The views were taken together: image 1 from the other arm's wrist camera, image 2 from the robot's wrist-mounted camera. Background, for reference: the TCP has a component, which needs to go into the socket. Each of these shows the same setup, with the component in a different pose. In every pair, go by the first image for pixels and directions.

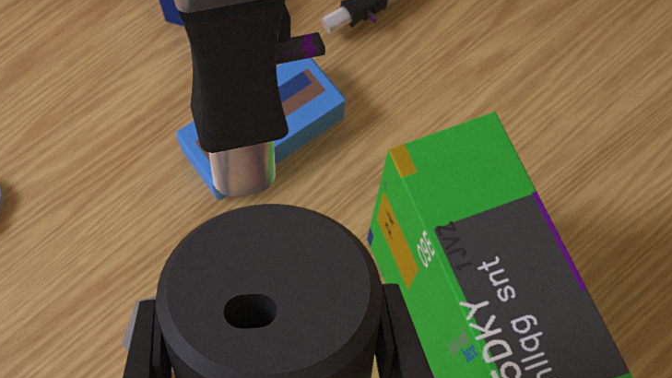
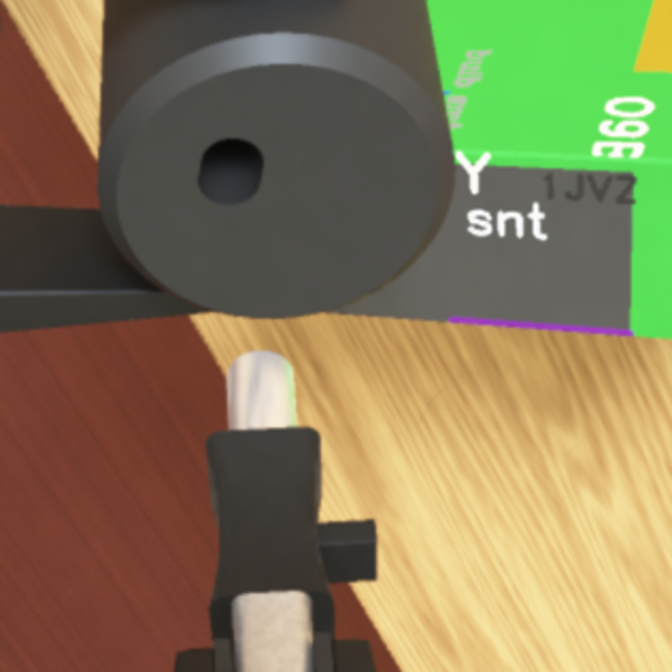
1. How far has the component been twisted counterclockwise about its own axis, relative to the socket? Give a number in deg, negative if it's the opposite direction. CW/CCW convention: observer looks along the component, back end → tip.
11

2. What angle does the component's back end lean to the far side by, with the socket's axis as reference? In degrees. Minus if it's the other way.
0

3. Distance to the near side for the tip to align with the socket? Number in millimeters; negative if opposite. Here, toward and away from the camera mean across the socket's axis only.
2.0
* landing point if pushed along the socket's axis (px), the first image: (256, 300)
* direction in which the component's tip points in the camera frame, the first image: [0.07, 0.60, 0.80]

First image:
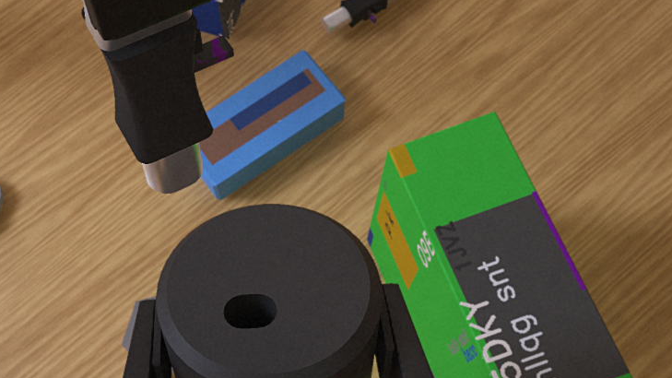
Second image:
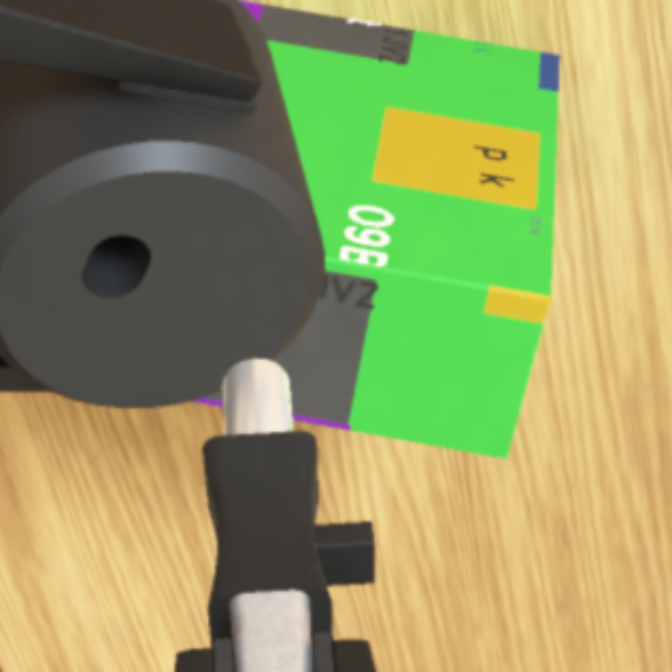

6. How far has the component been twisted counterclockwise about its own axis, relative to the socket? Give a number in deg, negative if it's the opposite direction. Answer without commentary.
26

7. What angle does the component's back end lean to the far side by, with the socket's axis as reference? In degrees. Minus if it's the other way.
-7

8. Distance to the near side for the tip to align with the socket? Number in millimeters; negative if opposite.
9.1
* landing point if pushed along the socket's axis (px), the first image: (195, 274)
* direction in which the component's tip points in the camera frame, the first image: [0.07, 0.50, 0.86]
